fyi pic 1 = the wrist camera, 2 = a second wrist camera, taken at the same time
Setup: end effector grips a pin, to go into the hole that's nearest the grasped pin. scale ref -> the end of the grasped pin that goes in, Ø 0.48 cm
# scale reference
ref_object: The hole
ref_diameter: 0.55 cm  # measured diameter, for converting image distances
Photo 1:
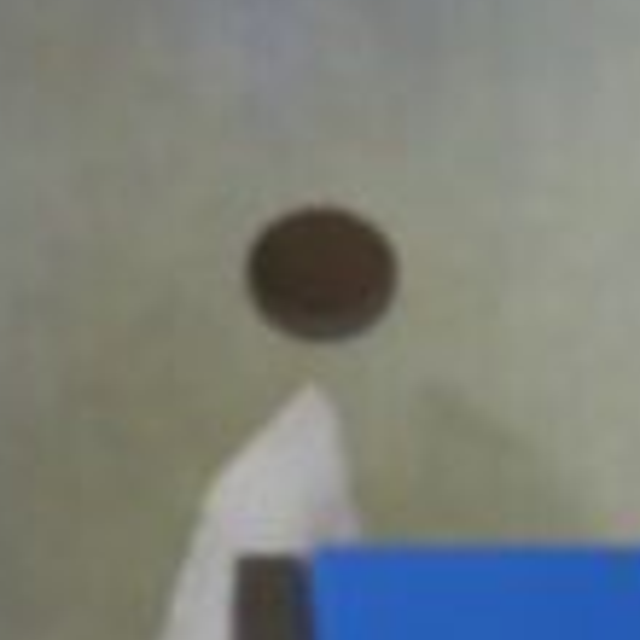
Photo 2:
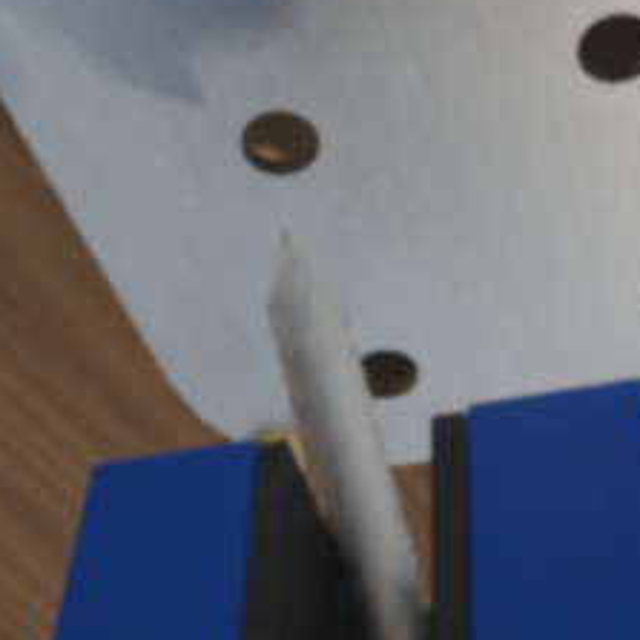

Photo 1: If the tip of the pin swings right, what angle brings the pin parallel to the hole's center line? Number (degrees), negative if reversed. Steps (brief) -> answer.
Tip at (318, 395)
10 mm back along its center line: (266, 574)
If it were straight, that would be at (321, 578)
The difference has a component of 54.3 px left
At about 32.54 px/mm, that's 54.3 / 32.54 = 1.7 mm
Its tail end leans asin(1.7 / 10) = 10° that way, so its tip points right
Answer: -10
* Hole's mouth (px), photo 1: (321, 275)
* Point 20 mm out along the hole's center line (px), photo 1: (328, 624)
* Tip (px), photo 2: (286, 233)
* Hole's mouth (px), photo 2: (280, 143)
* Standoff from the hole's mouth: 8.6 mm
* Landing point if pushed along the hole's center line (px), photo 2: (285, 150)
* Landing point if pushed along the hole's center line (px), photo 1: (315, 259)
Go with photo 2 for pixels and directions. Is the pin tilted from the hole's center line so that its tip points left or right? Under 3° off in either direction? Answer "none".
Left
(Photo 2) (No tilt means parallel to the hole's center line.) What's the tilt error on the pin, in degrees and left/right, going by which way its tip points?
9° left
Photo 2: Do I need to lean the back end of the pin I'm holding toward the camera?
No.
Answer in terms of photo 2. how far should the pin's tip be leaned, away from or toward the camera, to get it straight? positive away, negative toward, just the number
-3°
